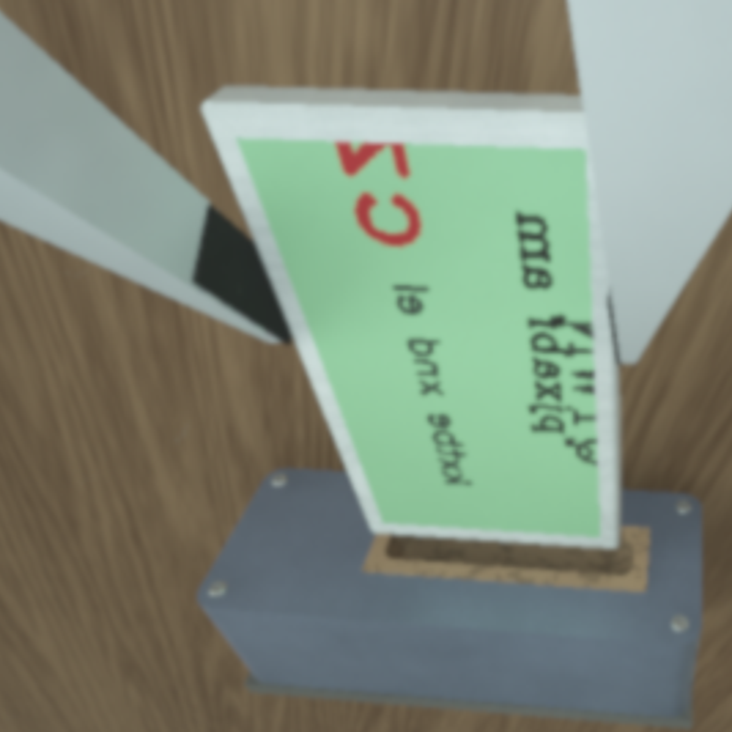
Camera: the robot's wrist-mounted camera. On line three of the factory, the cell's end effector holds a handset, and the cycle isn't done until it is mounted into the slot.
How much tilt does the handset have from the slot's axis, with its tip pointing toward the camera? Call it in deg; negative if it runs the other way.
0.2
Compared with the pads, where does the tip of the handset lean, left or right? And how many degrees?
0.7 degrees right
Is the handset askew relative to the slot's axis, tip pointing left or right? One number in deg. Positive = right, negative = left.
0.3
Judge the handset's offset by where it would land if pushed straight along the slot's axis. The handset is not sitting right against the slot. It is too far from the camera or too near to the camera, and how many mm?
Too near to the camera, by 2.1 mm.
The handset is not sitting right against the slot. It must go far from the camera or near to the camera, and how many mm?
Far from the camera, by 2.1 mm.
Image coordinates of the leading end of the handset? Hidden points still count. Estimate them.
[497, 528]
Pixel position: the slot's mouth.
[509, 548]
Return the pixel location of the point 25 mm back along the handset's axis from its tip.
[483, 463]
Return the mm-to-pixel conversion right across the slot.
3.7
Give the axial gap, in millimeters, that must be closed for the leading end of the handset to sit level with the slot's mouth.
12.0 mm
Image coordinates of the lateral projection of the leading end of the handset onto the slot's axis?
[504, 520]
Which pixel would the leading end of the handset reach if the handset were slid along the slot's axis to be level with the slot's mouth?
[502, 556]
